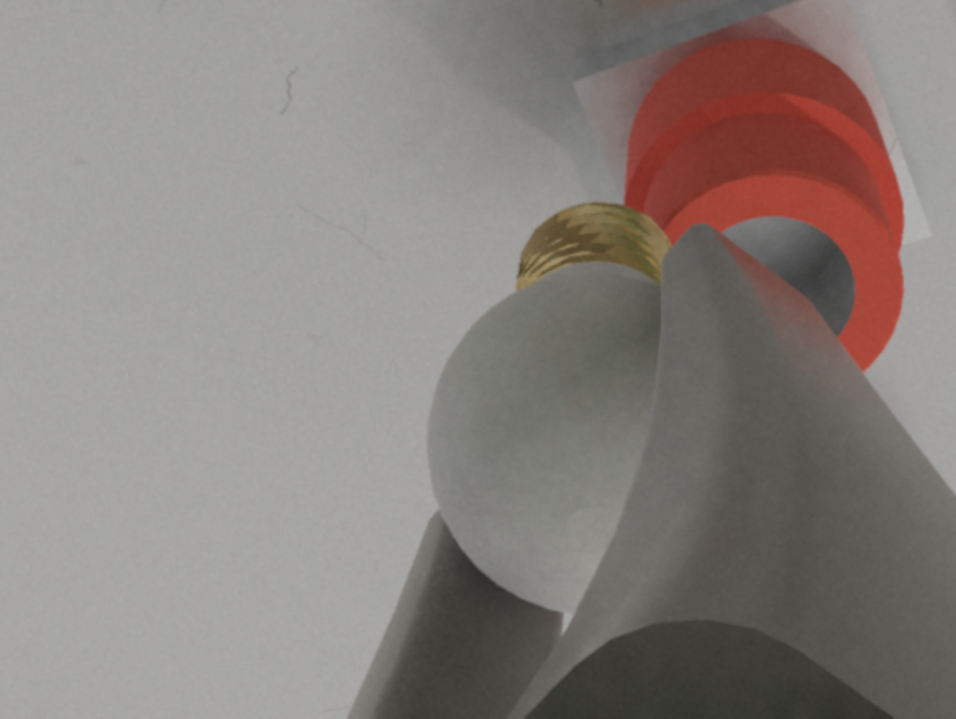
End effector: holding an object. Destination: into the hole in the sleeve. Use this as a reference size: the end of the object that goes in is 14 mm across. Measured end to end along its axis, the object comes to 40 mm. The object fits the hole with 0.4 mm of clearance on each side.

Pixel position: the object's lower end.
(598, 274)
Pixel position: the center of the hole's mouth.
(771, 293)
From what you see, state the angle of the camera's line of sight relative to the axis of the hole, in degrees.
26
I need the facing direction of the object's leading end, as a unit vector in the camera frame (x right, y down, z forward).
[0.02, -0.28, 0.96]
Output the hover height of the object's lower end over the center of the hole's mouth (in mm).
4.9
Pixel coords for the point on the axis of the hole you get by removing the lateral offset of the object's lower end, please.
(775, 318)
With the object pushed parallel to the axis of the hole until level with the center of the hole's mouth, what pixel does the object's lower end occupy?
(600, 250)
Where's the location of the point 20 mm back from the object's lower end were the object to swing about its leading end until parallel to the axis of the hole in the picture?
(586, 391)
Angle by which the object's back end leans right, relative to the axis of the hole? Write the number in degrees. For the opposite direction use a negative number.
2
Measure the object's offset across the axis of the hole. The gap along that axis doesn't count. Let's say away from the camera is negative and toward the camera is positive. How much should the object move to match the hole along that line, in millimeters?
-4.4 mm
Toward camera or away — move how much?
4.4 mm away from the camera.
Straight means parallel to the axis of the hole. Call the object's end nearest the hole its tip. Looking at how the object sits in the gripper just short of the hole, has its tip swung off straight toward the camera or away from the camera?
Its tip has swung 2° away from the camera.
